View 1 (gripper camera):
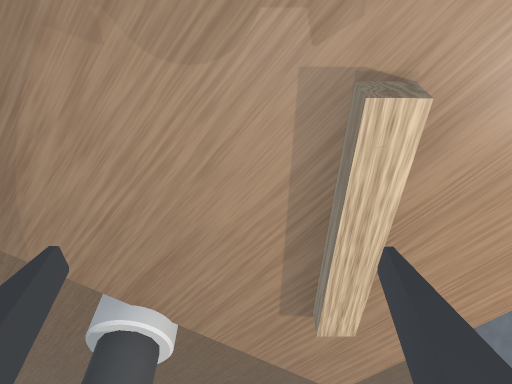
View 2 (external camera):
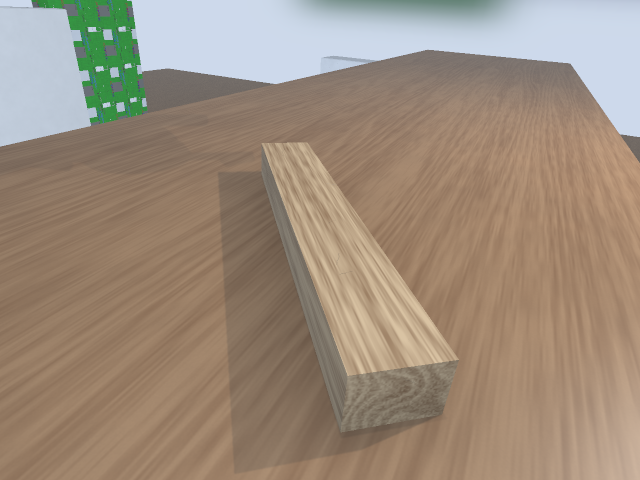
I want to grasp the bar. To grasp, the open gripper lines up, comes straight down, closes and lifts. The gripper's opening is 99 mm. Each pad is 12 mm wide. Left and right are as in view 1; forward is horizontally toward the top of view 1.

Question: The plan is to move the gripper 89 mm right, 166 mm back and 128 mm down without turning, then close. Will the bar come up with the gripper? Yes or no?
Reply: Yes

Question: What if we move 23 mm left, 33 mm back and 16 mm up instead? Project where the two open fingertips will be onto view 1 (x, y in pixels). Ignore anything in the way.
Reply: (7, 361) and (303, 361)

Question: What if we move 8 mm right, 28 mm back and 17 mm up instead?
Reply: (94, 356) and (401, 356)

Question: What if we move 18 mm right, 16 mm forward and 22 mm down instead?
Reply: (129, 175) and (425, 175)

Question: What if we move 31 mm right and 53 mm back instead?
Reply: (184, 346) and (428, 346)
